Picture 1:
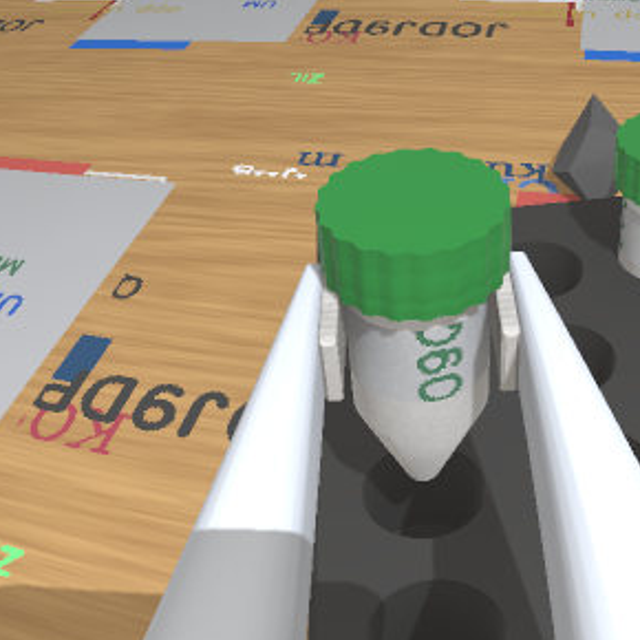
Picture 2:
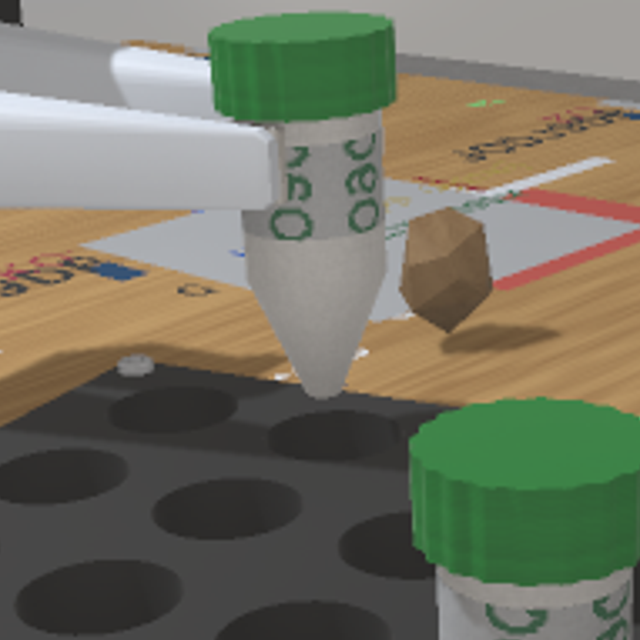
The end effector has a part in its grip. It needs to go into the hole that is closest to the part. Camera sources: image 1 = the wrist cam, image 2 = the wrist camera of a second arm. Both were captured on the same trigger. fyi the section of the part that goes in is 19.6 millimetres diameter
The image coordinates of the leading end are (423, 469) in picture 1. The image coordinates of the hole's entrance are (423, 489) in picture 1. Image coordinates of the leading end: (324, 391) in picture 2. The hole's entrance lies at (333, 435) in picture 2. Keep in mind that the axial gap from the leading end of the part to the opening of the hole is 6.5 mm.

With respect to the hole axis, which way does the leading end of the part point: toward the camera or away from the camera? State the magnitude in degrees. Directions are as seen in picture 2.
0 degrees
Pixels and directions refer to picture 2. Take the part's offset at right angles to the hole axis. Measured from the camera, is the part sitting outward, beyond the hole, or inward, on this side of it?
Outward
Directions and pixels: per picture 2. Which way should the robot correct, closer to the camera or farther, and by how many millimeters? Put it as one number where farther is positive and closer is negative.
-0.6 mm
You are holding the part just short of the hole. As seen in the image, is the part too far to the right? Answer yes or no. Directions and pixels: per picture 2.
No
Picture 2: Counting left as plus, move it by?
-1.0 mm
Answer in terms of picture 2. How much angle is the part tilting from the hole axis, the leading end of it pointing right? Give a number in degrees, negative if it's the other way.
0
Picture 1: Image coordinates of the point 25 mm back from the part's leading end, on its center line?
(419, 353)
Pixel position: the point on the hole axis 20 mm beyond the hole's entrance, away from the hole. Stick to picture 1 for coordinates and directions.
(420, 404)
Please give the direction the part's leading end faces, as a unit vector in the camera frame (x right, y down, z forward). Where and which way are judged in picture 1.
[0.10, 0.88, 0.46]
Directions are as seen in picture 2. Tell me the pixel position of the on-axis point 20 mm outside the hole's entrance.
(326, 302)
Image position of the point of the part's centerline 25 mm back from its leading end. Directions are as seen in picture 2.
(313, 221)
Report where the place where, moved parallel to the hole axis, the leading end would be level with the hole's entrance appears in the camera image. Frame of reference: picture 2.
(326, 434)
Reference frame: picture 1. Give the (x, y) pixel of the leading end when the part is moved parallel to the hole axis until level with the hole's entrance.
(424, 495)
